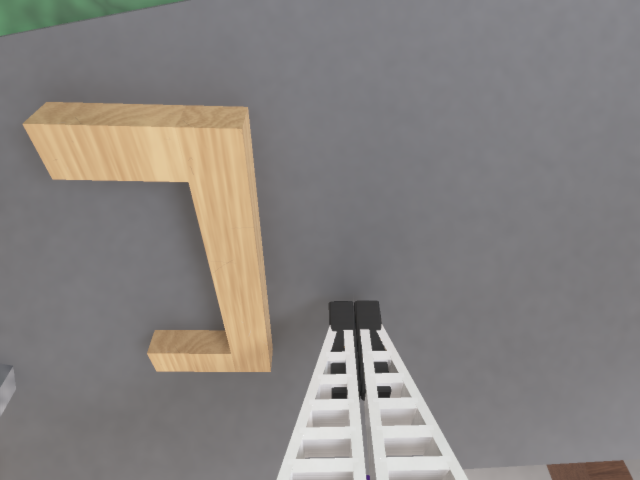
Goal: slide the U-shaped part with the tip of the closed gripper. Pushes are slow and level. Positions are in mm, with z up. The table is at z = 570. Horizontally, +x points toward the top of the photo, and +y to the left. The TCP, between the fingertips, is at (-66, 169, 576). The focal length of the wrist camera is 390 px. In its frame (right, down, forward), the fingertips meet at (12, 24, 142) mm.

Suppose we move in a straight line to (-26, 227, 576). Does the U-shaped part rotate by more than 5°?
Yes

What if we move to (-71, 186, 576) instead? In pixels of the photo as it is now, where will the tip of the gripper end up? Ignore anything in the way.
(307, 314)
